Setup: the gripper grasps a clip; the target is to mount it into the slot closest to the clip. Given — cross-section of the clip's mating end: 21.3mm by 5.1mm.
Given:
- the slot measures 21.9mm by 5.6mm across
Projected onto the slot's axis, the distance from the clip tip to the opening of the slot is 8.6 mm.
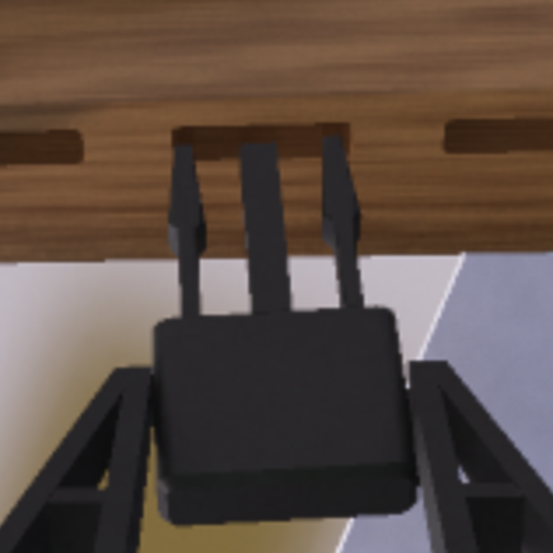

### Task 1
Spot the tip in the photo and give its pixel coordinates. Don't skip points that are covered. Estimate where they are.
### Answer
(257, 157)

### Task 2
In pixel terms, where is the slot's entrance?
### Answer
(262, 142)

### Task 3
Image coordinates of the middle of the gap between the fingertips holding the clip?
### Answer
(280, 385)

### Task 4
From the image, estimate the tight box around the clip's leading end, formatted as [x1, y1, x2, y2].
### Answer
[173, 135, 341, 178]

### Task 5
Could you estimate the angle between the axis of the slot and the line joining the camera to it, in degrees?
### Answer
43°

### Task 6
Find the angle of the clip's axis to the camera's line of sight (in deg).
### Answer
43°

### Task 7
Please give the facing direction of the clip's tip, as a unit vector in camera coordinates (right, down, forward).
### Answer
[-0.01, -0.74, 0.67]

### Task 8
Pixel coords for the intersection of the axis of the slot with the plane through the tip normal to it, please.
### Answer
(263, 191)

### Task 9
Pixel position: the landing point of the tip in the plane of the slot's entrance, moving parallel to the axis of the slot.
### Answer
(257, 107)

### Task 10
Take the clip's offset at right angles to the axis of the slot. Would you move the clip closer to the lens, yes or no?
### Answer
No

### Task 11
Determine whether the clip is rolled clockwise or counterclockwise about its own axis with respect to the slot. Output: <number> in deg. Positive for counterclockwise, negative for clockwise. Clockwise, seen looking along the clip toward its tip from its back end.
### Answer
0

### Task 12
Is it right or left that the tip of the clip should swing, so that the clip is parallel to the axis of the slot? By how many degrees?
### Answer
Right, 3°
